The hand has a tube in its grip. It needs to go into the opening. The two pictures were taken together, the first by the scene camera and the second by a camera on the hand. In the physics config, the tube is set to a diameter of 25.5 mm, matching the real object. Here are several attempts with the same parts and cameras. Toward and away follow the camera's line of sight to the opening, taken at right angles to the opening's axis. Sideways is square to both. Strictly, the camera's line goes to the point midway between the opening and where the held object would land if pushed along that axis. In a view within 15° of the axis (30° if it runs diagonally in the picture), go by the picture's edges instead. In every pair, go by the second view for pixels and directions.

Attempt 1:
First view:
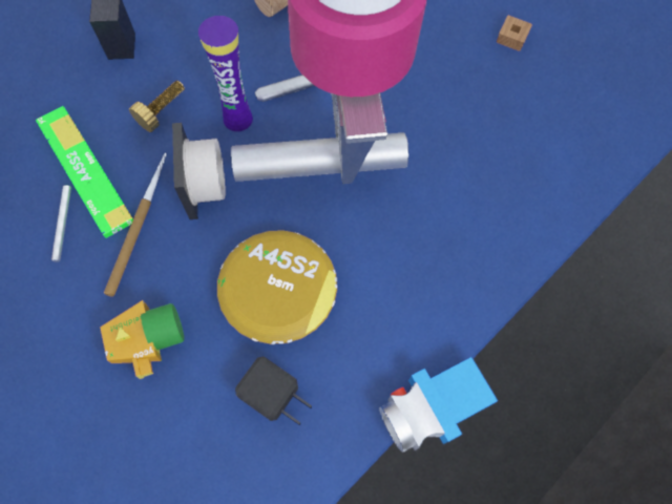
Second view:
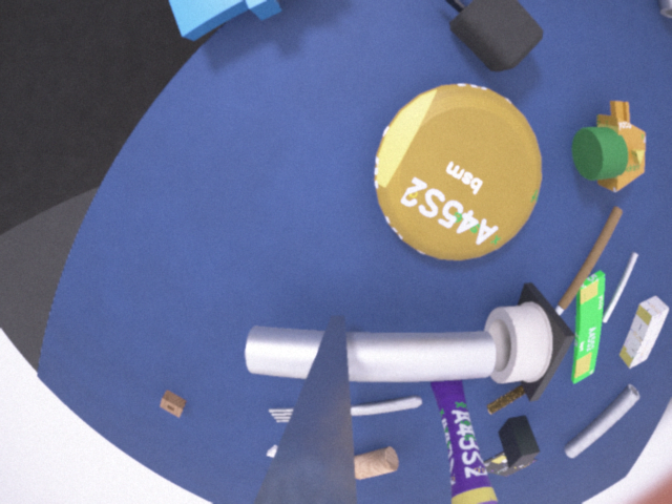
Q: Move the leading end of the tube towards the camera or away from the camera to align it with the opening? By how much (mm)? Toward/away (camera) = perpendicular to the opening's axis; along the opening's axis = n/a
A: Away, 4.2 mm
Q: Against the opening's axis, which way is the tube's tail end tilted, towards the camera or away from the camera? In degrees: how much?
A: Towards, 1°
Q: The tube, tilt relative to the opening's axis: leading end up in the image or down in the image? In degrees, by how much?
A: Down, 1°
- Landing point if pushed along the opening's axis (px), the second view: (501, 352)

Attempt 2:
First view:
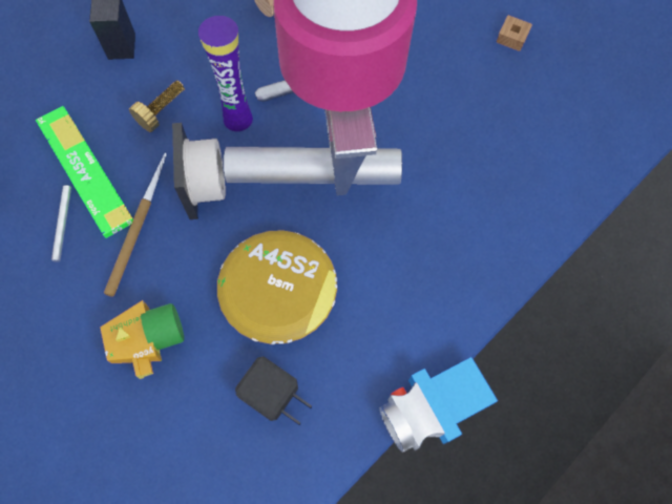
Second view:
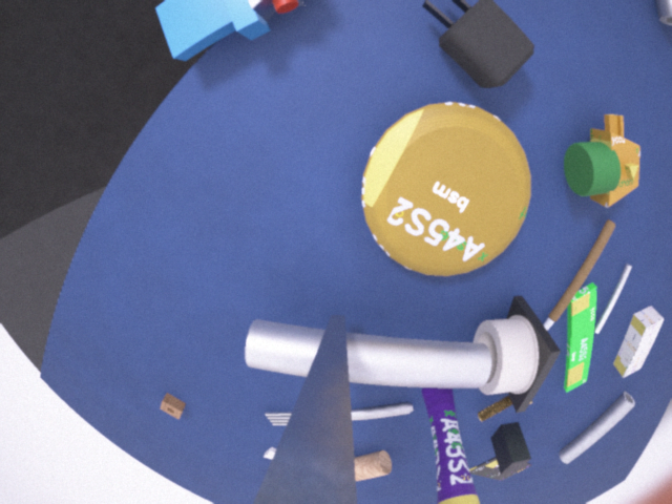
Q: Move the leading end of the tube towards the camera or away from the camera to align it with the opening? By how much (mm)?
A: Away, 4.1 mm
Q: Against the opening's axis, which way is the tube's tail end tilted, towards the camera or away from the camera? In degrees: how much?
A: Towards, 6°
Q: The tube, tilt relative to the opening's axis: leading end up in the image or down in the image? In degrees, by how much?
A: Down, 5°
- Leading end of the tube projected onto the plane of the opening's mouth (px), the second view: (488, 364)
